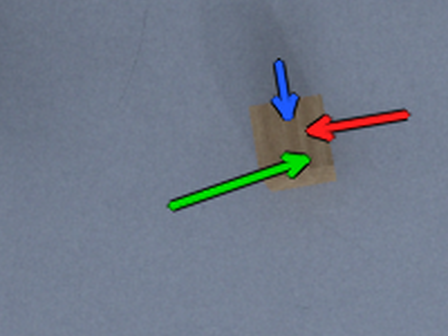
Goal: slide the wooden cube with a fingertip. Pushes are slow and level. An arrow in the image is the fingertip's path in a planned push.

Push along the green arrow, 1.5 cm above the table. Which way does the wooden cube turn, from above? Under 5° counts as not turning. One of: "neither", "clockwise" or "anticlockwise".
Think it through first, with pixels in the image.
The push goes from [172, 205] to [305, 159].
In the image, it goes mostly right.
The center of mass is at [295, 145].
The push's line passes below the center of mass.
Pushing right, below the center of mass, turns it counterclockwise.
Answer: anticlockwise
